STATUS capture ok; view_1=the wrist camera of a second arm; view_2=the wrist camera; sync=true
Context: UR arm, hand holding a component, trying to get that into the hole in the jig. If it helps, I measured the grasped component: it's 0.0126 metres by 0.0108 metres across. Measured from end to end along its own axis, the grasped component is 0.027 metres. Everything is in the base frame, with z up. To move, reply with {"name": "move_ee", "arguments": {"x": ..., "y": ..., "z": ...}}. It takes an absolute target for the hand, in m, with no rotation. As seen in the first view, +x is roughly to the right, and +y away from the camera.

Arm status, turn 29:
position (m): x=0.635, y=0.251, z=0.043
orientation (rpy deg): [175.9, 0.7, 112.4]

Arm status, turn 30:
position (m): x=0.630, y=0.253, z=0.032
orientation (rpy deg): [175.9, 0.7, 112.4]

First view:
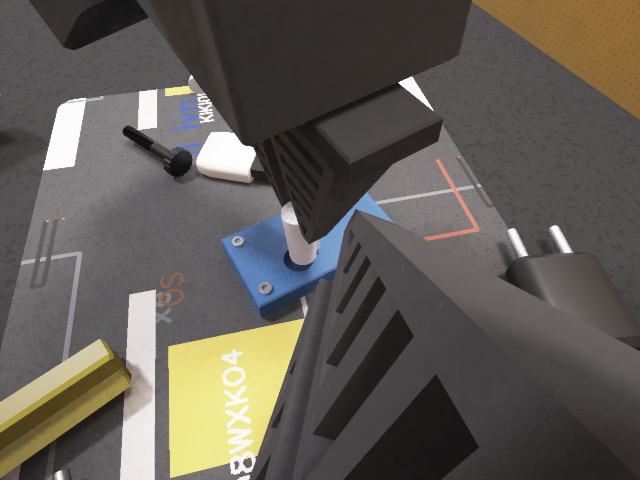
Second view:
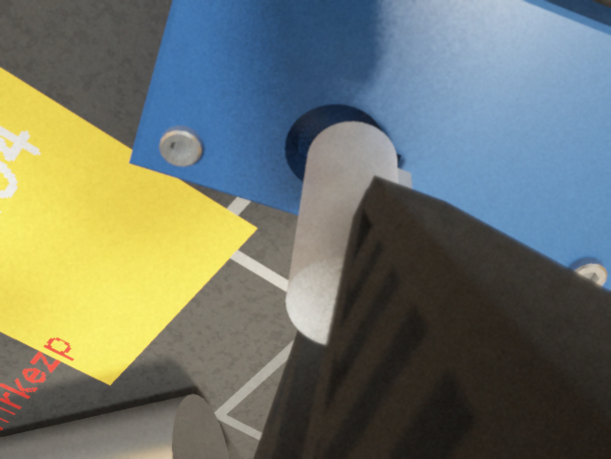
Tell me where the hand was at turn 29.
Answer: x=0.635, y=0.251, z=0.043
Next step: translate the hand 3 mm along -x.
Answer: {"name": "move_ee", "arguments": {"x": 0.627, "y": 0.253, "z": 0.032}}
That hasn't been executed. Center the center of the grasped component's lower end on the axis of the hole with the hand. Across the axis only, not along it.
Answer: {"name": "move_ee", "arguments": {"x": 0.628, "y": 0.252, "z": 0.032}}
